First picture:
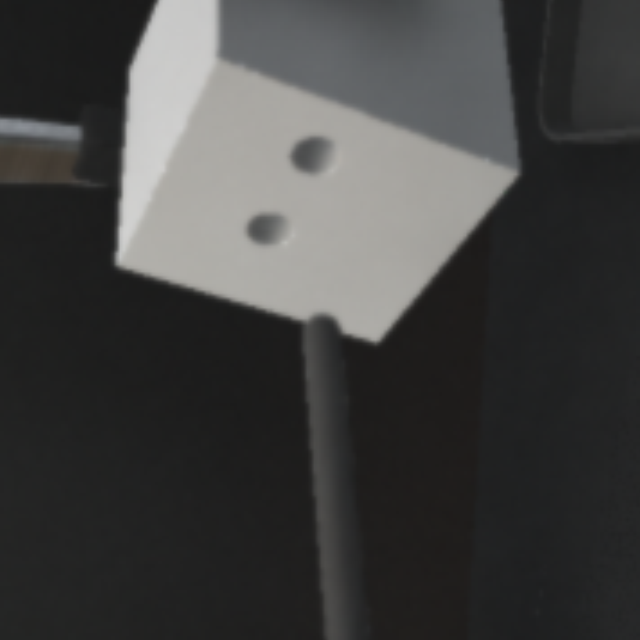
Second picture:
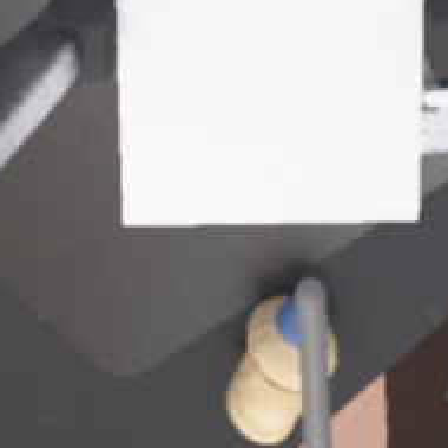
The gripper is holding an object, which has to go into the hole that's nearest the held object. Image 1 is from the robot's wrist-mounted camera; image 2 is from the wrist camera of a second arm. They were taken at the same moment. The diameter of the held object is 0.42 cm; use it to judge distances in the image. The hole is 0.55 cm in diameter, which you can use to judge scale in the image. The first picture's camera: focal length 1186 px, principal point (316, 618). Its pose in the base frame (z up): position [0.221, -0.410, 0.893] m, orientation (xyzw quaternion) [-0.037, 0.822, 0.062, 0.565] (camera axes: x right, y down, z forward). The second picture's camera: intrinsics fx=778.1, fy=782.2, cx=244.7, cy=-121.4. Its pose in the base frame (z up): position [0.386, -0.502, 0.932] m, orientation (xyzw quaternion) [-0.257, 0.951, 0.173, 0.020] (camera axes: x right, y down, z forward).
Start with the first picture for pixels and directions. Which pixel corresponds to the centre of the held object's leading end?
(321, 318)

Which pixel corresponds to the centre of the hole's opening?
(316, 156)

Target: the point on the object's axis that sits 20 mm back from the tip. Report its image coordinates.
(334, 473)

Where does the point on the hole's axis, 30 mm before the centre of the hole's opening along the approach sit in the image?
(320, 377)

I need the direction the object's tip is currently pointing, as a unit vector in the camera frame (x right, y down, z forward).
[-0.06, -0.90, 0.44]

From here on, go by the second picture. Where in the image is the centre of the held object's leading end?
(309, 281)

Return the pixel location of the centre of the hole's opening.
(336, 158)

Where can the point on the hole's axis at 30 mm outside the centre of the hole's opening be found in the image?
(335, 359)

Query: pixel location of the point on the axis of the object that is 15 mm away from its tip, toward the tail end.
(314, 374)

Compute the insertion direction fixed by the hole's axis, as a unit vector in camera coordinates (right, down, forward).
[-0.01, -0.99, -0.14]

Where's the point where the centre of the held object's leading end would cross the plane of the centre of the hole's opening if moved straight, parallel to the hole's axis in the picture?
(310, 152)

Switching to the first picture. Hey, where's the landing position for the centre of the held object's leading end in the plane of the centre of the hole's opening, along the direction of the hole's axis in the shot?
(318, 182)

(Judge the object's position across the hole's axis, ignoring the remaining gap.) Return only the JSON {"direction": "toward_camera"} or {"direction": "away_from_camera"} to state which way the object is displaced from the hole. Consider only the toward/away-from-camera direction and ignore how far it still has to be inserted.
{"direction": "away_from_camera"}

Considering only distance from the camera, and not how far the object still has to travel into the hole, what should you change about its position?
Move it closer to the camera

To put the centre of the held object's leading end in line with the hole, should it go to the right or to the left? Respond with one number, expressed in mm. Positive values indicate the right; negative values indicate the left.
-0.2

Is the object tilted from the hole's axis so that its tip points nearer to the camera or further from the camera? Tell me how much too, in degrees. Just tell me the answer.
1.7 degrees further
